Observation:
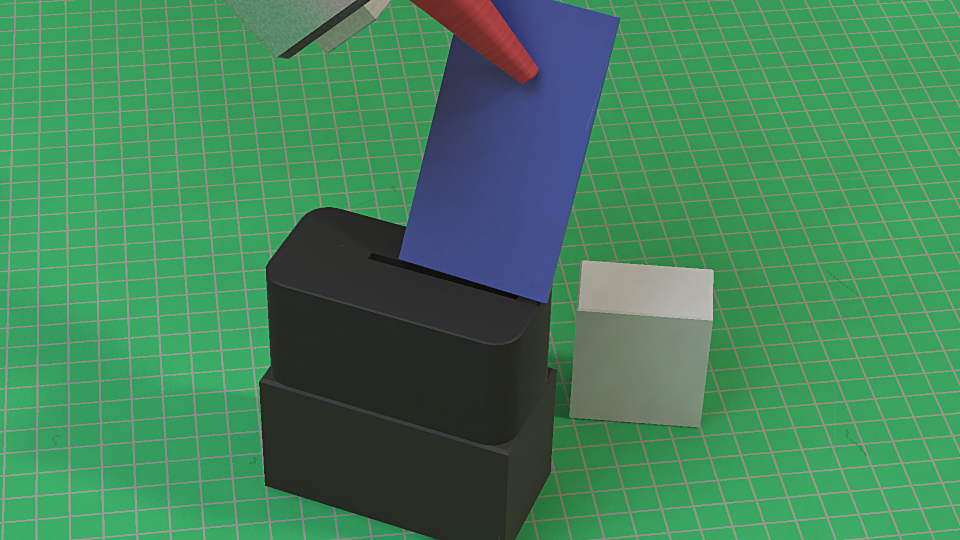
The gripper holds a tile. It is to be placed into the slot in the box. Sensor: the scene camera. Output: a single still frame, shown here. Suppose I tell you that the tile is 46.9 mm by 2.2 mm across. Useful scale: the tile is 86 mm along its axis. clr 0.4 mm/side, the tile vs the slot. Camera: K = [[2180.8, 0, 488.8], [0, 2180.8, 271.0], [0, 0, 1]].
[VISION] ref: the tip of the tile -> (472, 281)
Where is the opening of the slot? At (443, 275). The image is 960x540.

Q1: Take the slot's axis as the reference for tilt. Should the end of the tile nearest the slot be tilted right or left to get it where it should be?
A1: right
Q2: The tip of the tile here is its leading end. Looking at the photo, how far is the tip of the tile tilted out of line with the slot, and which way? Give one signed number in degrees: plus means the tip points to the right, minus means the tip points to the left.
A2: -12.5°
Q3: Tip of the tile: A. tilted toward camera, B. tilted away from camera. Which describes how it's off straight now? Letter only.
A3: A
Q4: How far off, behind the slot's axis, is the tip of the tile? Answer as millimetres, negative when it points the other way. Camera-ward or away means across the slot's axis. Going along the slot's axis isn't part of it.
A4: -4
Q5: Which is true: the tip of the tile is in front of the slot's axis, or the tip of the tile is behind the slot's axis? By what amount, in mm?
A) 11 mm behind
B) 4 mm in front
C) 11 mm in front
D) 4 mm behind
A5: B
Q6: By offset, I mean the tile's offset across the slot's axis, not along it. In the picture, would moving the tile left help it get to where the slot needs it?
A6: Yes
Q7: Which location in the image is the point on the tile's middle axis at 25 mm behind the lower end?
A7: (492, 199)
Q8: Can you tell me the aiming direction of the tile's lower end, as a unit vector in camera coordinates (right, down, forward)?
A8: [-0.24, 0.96, 0.17]
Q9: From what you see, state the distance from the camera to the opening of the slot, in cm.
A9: 64.7 cm
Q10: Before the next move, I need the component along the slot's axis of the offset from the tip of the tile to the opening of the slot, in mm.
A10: 1
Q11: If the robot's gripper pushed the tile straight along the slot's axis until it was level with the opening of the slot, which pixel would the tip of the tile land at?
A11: (472, 284)
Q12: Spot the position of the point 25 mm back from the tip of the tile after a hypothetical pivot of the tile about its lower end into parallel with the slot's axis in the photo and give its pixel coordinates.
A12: (474, 214)
